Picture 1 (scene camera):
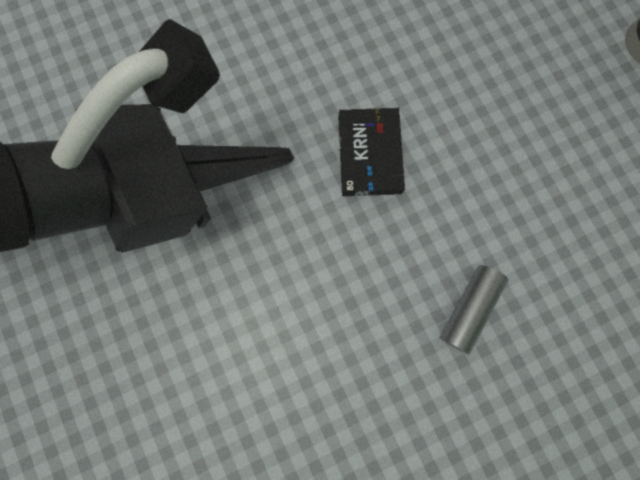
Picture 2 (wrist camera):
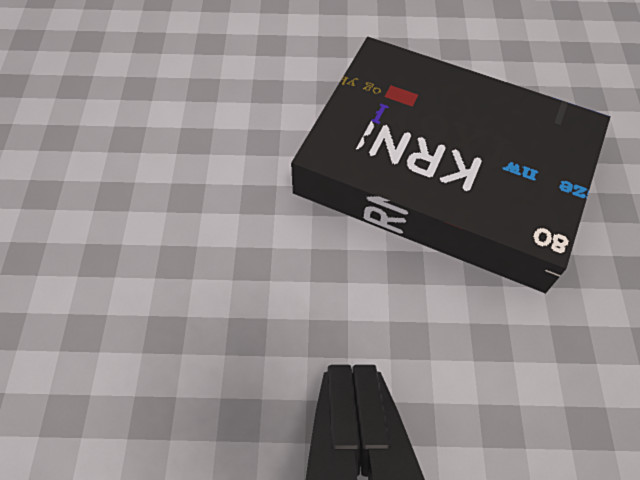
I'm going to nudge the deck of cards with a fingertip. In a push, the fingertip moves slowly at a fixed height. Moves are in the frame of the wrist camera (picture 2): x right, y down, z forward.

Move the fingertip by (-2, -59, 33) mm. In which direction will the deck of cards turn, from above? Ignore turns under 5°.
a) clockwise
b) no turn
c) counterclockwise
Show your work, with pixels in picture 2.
The push goes from (351, 377) to (341, 164).
In picture 2, it goes mostly up.
The center of mass is at (449, 155).
The push's line passes left of the center of mass.
Pushing up, left of the center of mass, turns it clockwise.
Answer: a

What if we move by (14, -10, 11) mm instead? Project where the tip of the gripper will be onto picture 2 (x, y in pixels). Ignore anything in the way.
(399, 332)

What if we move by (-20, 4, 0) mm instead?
(275, 391)

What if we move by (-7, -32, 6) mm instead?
(325, 252)
